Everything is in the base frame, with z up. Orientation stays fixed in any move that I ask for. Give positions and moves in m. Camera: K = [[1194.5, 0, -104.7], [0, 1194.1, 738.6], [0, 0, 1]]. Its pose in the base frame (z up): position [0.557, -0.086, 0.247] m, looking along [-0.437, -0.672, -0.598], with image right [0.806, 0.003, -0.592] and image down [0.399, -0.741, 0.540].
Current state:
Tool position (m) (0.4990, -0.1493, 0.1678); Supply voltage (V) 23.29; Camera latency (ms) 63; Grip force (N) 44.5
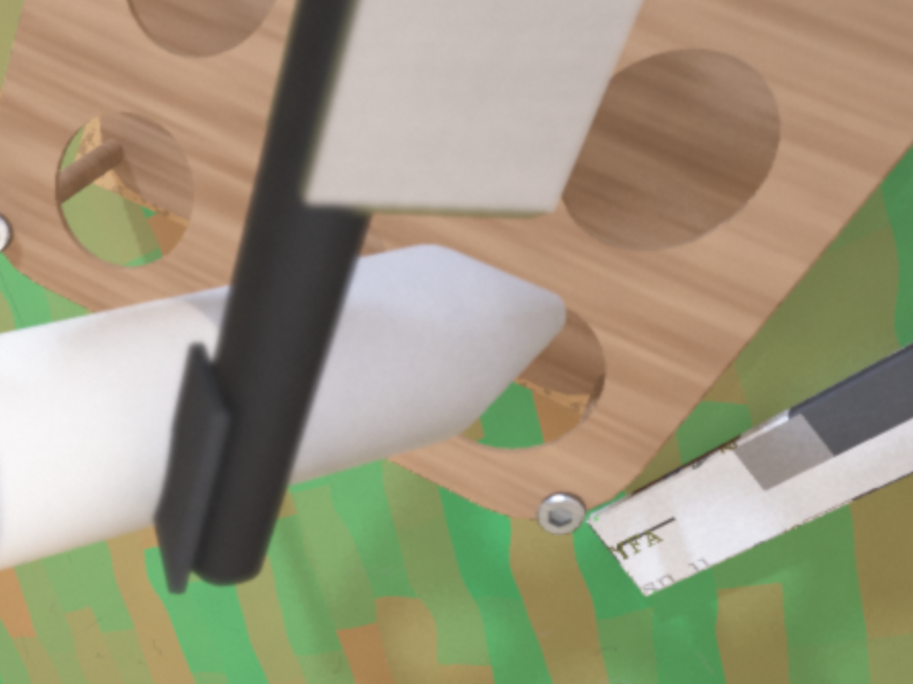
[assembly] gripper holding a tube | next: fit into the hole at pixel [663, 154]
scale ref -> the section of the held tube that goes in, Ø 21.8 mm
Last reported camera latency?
63 ms
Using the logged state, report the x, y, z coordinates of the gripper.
(0.4990, -0.1493, 0.1678)
